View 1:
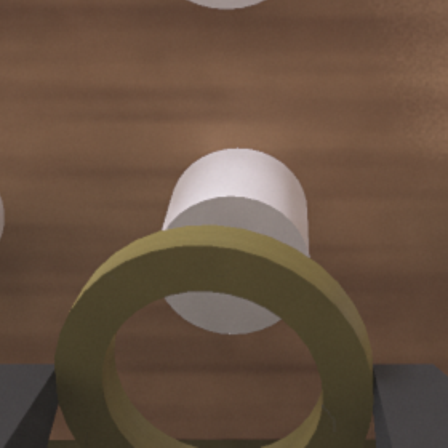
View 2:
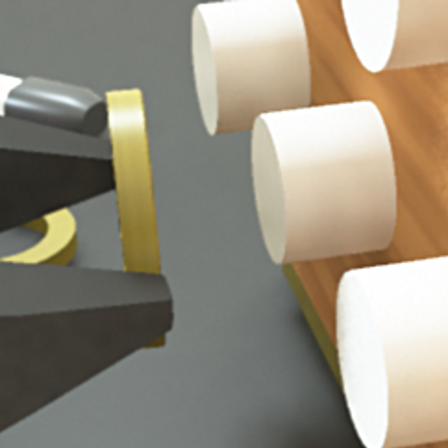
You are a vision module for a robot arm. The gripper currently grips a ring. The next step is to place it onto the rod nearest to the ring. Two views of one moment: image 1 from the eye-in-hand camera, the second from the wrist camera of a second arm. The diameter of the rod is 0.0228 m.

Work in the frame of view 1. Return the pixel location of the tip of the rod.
[232, 266]

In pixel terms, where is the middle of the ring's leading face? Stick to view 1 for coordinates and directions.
[218, 363]

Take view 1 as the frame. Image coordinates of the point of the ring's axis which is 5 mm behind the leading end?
[211, 390]

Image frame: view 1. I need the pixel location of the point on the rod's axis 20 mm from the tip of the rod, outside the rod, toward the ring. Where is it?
[221, 354]

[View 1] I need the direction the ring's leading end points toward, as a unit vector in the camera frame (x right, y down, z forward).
[0.10, -0.25, 0.96]

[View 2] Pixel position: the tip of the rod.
[268, 190]

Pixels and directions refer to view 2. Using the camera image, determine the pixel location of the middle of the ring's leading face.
[152, 219]

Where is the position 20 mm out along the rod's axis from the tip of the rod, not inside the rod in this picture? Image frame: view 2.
[140, 208]

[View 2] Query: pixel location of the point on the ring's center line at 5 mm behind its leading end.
[120, 222]

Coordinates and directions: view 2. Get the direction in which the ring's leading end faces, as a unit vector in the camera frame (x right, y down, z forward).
[0.99, -0.10, 0.05]

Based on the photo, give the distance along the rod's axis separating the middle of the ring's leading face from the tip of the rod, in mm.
18.2 mm

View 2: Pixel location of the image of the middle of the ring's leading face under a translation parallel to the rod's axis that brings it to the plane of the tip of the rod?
[267, 203]

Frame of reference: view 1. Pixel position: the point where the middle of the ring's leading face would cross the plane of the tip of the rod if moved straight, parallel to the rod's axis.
[228, 282]

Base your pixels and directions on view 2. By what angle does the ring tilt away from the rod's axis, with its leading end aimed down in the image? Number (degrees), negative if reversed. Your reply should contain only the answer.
2

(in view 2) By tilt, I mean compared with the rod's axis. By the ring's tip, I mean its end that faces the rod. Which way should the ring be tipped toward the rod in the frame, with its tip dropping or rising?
rising

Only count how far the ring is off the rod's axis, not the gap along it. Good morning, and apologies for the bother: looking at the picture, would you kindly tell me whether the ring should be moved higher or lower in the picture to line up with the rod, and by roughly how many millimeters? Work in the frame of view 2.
Higher, by 2.0 mm

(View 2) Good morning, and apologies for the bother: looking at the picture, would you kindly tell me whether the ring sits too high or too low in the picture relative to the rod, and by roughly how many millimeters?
Too low, by 2.0 mm

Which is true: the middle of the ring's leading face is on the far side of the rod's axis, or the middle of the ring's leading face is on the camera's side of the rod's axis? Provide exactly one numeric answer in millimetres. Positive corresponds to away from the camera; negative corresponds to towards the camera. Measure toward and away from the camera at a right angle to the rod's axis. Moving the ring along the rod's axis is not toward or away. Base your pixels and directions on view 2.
1.7

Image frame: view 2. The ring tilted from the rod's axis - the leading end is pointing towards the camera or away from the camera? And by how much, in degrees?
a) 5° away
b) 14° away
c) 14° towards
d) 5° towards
d

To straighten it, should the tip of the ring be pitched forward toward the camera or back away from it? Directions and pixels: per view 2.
The tip should be pitched back away from the camera.

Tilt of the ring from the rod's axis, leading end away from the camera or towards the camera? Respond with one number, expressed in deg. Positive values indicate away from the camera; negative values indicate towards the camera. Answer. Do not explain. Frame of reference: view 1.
-1
